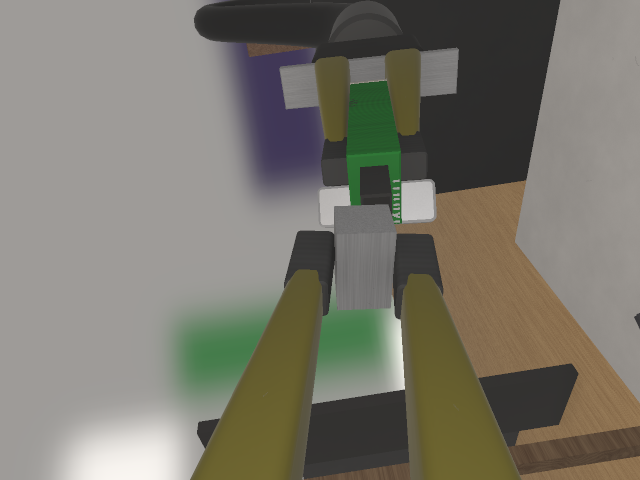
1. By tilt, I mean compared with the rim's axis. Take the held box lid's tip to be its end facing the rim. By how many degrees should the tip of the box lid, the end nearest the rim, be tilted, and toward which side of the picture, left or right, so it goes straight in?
5° to the right
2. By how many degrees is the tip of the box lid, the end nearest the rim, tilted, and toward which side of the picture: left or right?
5° to the left
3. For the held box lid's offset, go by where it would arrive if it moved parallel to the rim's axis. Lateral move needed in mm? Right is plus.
4.7 mm
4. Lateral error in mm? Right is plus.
-4.7 mm
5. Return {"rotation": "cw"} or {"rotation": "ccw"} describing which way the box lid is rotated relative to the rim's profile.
{"rotation": "cw"}
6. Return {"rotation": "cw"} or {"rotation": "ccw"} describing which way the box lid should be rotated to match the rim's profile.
{"rotation": "ccw"}
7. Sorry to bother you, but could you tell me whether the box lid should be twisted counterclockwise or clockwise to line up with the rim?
Counterclockwise
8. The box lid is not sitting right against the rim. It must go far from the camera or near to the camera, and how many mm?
Far from the camera, by 1.1 mm.
